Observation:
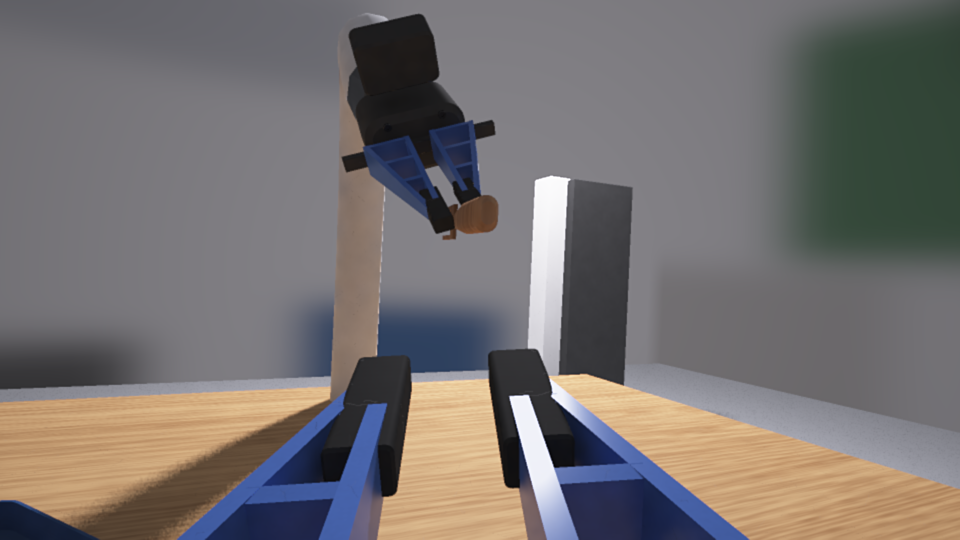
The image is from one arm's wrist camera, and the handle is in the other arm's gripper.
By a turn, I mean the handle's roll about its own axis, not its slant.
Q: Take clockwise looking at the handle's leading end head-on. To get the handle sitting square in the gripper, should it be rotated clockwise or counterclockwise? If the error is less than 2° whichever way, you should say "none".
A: Counterclockwise

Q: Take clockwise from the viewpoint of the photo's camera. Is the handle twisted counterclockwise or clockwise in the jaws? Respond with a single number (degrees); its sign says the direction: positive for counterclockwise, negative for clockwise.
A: -19
